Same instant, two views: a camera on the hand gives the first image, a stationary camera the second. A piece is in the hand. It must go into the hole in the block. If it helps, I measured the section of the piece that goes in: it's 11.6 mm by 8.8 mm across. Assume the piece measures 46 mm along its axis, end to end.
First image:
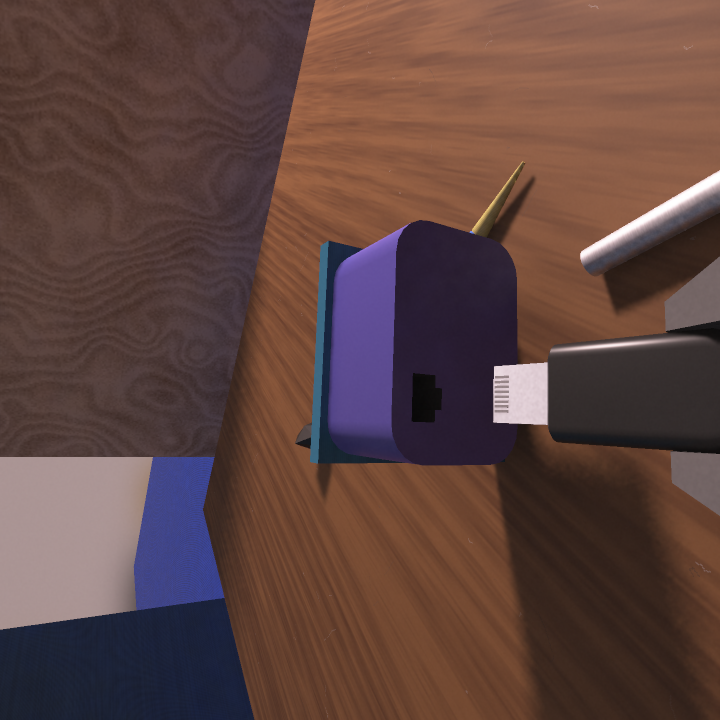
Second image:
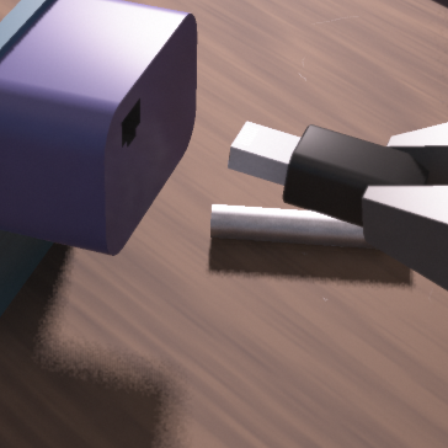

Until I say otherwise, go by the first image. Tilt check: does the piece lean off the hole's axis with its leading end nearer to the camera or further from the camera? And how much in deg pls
nearer, 6 deg
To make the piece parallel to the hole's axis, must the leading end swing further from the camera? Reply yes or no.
yes
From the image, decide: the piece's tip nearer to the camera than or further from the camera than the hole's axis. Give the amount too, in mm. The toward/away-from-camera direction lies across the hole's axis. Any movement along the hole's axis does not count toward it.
nearer, 0.1 mm
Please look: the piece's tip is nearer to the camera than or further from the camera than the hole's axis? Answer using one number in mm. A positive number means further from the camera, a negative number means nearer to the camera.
-0.1
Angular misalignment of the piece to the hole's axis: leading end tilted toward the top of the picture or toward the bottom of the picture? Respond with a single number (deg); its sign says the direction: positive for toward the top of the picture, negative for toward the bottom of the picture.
1
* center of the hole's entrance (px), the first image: x=423, y=398
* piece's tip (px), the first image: x=503, y=395
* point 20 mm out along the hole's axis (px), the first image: x=478, y=395
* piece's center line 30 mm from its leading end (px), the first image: x=654, y=393
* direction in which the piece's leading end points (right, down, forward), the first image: [-0.59, 0.07, 0.81]
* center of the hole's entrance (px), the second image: x=131, y=122
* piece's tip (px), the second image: x=236, y=144
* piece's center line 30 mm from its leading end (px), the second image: x=355, y=180
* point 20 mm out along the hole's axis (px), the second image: x=208, y=138
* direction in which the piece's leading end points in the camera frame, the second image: [-0.94, -0.28, 0.20]
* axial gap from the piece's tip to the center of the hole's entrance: 27.4 mm
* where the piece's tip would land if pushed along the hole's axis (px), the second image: x=131, y=122
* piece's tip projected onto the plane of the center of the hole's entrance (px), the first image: x=423, y=398
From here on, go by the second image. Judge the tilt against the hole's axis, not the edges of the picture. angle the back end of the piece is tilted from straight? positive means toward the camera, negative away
-3°
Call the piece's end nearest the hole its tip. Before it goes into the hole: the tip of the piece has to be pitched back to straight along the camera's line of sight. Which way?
Away from the lens
